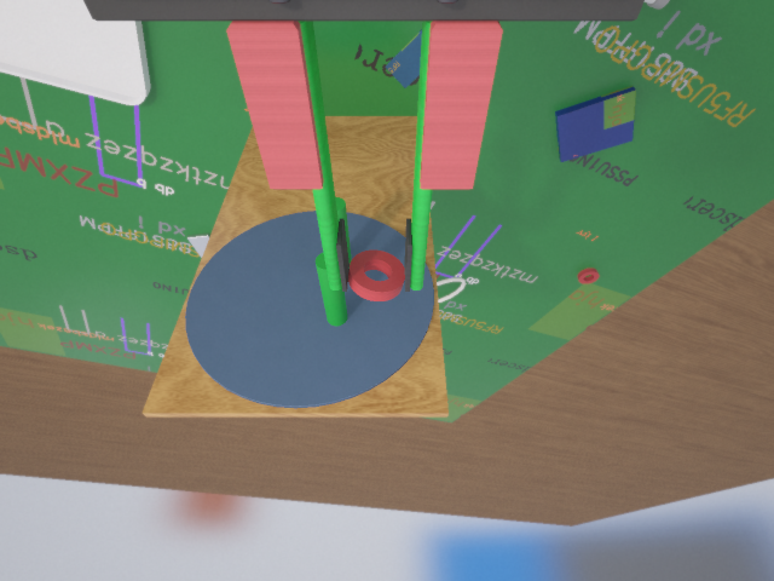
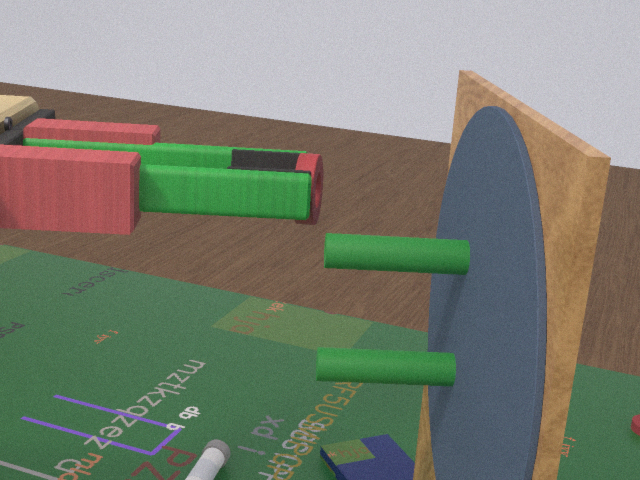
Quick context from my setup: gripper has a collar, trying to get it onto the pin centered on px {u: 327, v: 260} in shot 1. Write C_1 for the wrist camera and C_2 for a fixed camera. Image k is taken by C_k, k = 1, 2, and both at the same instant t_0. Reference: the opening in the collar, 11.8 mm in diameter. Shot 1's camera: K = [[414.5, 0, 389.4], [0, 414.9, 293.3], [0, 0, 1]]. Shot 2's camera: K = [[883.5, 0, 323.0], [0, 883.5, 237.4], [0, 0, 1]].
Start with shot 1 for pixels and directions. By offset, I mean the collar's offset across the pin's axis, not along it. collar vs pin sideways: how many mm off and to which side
19 mm, right
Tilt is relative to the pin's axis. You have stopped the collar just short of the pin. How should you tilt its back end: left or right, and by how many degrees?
Left, 11°
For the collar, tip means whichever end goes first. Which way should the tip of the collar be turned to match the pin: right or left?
Right
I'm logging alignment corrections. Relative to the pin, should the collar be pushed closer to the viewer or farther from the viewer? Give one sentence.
It should be pushed farther from the viewer.
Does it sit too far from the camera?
No.
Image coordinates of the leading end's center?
(375, 280)
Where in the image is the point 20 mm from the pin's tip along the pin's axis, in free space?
(321, 226)
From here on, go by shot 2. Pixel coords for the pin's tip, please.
(325, 250)
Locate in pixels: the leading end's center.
(318, 189)
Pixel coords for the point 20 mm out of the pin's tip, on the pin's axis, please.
(259, 247)
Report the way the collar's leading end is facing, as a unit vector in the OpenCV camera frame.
[0.99, 0.08, -0.13]
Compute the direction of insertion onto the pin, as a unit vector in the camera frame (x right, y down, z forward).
[1.00, 0.05, 0.06]
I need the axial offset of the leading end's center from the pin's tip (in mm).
2
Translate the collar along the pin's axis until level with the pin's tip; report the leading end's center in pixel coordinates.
(325, 190)
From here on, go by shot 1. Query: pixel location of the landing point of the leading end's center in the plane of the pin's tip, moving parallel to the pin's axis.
(375, 283)
